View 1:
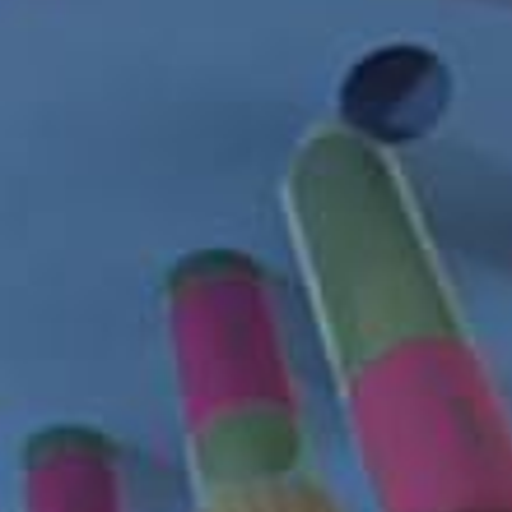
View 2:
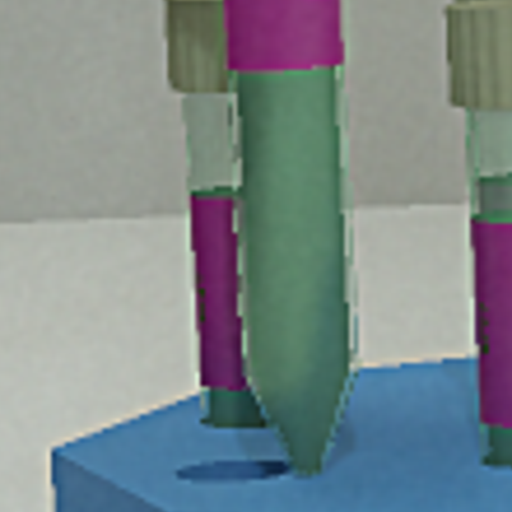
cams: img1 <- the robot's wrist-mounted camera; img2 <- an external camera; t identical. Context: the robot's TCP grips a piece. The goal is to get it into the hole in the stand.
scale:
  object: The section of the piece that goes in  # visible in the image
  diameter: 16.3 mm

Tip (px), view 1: [320, 127]
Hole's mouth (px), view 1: [396, 95]
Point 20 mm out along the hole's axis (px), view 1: [430, 167]
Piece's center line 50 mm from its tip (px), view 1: [399, 346]
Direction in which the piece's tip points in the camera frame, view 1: [-0.31, -0.68, 0.66]
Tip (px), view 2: [307, 473]
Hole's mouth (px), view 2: [235, 470]
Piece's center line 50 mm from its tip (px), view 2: [288, 120]
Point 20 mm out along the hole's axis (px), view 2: [227, 331]
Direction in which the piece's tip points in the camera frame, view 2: [0.05, 0.99, 0.14]
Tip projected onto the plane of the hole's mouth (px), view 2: [307, 475]
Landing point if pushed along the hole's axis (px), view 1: [319, 127]
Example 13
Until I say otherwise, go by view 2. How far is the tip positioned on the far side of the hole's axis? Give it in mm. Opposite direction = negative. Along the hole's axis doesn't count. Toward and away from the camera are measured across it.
-6
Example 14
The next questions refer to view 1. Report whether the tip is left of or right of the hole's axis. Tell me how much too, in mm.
Left, 12 mm
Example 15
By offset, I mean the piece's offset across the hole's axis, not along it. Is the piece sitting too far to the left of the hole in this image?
Yes
